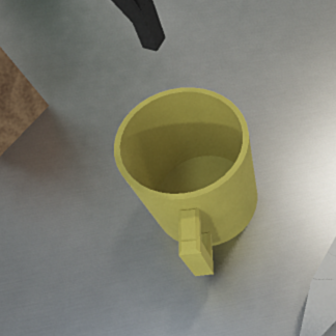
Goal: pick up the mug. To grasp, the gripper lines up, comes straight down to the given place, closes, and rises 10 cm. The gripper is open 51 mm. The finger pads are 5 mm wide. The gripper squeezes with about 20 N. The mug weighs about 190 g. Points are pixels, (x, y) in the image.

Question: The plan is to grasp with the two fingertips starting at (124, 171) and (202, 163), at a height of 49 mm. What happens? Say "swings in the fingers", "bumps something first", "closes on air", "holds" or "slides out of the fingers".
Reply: holds
